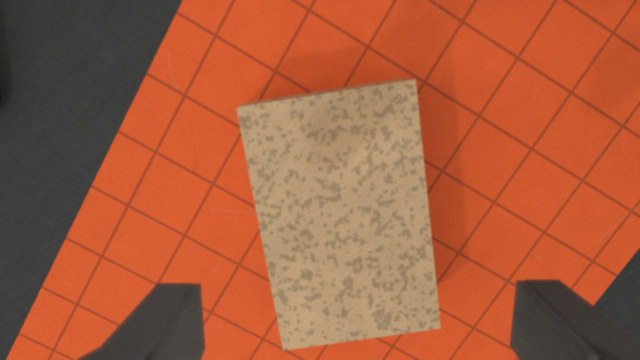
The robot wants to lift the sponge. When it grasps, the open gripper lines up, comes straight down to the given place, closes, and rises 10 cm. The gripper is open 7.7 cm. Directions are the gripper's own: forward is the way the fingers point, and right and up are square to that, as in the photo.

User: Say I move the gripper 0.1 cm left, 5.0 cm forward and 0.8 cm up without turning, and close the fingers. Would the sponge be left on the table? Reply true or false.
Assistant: true

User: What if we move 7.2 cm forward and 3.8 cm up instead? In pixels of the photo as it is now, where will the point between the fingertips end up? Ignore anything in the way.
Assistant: (342, 128)
